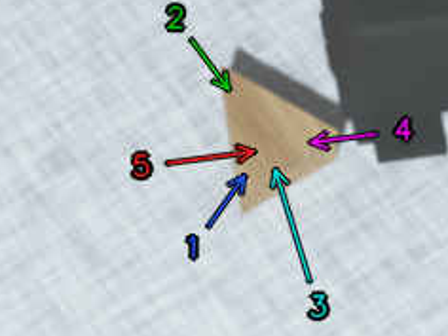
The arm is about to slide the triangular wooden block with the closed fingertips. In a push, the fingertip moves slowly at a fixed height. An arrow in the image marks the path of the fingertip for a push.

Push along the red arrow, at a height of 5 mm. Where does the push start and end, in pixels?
From (167, 163) to (253, 151)

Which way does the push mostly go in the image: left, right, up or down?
right

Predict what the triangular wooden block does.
It slides along with almost no turn.
